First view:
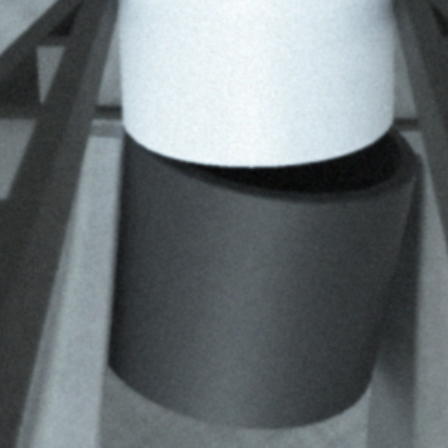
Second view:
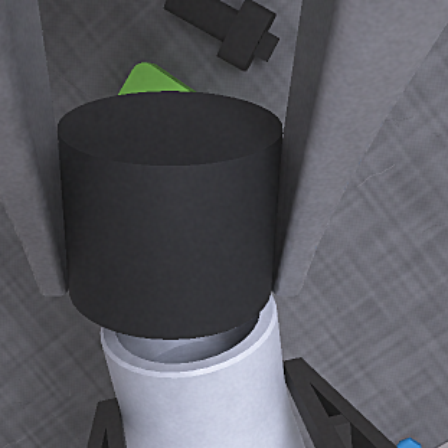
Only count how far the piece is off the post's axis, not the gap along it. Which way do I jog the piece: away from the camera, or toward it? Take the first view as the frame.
toward
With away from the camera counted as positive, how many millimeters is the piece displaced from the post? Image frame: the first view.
6 mm
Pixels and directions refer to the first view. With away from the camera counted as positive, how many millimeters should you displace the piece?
-6 mm
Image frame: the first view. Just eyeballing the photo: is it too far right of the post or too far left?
It's too far right.
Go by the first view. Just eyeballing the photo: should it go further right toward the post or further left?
It should go further left.
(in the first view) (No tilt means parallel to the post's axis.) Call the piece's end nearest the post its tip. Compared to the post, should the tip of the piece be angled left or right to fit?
Left.
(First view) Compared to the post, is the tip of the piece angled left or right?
Right.
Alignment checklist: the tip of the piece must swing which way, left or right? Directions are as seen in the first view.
left
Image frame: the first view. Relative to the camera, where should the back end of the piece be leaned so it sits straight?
Toward the camera
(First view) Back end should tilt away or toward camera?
toward
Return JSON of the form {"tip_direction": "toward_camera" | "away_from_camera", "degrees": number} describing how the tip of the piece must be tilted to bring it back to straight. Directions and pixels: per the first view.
{"tip_direction": "away_from_camera", "degrees": 4}
